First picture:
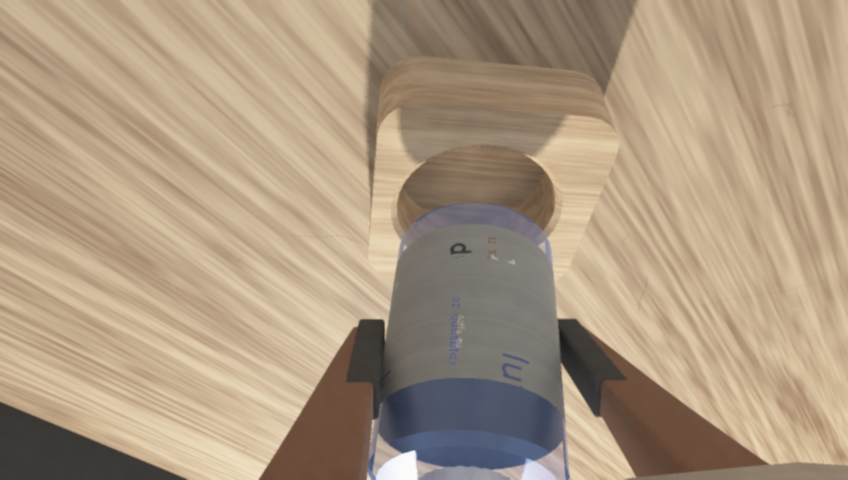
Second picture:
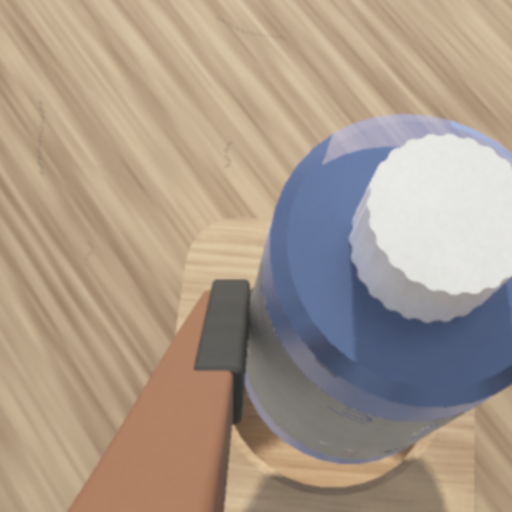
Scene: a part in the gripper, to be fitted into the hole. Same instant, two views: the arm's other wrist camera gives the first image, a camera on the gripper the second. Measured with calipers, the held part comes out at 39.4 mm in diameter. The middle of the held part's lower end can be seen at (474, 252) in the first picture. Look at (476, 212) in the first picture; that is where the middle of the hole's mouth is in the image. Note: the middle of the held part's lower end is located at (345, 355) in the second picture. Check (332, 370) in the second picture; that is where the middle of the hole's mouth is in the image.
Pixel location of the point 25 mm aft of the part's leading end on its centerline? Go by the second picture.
(370, 321)

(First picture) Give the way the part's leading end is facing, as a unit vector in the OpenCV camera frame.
[0.07, -0.72, 0.69]

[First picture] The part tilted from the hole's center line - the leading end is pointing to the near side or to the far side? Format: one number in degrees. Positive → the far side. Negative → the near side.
1

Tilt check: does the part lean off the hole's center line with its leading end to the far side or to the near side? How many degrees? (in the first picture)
1 deg to the far side

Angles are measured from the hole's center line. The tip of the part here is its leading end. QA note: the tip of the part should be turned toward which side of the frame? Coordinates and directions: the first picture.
Left

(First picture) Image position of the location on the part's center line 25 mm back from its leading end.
(472, 331)

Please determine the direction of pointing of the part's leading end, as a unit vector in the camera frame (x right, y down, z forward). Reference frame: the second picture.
[-0.14, 0.41, 0.90]

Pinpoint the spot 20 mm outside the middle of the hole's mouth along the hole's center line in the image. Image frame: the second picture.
(337, 347)

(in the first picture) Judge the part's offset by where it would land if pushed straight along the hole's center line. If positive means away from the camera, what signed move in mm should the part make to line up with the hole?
+0.7 mm

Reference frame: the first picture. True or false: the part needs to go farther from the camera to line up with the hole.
True

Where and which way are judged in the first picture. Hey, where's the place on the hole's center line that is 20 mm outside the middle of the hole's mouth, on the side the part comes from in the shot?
(482, 267)

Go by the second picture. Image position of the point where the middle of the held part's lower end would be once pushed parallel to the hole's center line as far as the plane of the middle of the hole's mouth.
(340, 372)

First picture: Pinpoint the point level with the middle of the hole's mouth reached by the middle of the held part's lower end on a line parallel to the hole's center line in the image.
(470, 211)

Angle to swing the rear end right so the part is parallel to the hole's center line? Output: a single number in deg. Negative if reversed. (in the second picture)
-6
